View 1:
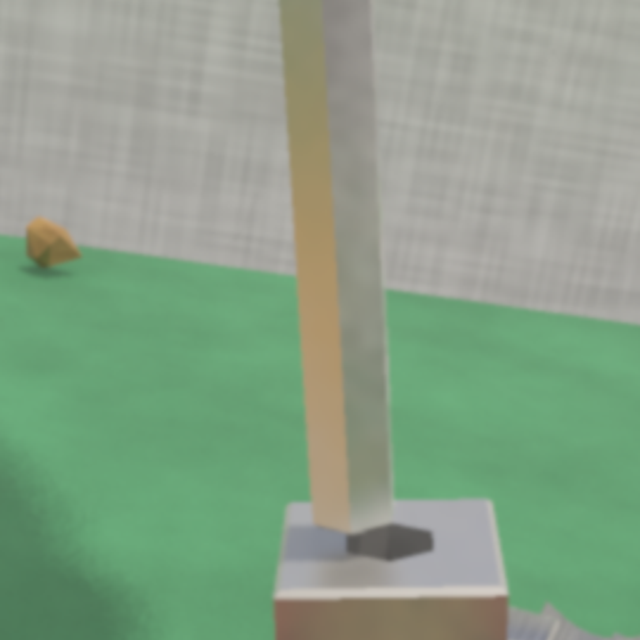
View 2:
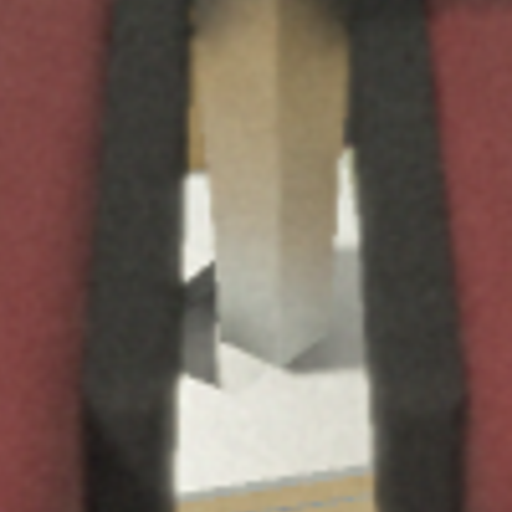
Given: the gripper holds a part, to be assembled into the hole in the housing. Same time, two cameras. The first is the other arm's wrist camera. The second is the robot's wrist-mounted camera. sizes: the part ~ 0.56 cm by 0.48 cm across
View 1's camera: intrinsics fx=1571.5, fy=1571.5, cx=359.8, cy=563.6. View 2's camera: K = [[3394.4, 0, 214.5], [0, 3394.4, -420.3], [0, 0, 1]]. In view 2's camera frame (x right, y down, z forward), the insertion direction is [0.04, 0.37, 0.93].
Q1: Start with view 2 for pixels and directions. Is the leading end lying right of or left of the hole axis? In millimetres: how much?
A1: 2.1 mm right

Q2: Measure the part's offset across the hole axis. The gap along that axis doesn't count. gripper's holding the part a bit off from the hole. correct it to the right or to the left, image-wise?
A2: to the left

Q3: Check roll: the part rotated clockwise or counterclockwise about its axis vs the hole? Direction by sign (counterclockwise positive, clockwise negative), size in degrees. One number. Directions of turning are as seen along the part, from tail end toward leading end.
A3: -3.3

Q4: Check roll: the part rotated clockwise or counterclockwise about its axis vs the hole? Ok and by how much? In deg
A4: 3.3° clockwise

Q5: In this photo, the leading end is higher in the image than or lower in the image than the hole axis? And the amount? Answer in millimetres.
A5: 0.6 mm higher

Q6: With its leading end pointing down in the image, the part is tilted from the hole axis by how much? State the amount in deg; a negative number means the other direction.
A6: 1.8

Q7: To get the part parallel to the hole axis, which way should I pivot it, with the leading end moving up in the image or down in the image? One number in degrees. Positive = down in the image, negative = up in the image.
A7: -1.8

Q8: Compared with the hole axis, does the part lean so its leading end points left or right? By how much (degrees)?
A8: 1.1° left
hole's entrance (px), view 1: (389, 541)
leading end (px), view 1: (354, 518)
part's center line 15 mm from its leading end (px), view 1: (341, 282)
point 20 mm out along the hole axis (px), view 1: (384, 221)
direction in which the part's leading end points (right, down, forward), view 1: [0.05, 0.90, 0.43]
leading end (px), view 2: (272, 307)
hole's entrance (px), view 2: (226, 326)
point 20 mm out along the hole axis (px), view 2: (209, 240)
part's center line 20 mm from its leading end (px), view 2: (271, 201)
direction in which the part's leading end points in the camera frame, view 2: [0.02, 0.40, 0.92]
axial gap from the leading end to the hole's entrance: 1.7 mm
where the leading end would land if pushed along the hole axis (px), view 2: (273, 313)
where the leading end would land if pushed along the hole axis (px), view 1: (354, 543)

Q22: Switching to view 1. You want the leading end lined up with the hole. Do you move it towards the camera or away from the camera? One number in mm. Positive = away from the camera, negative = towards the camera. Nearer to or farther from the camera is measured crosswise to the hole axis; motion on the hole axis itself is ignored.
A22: 0.2
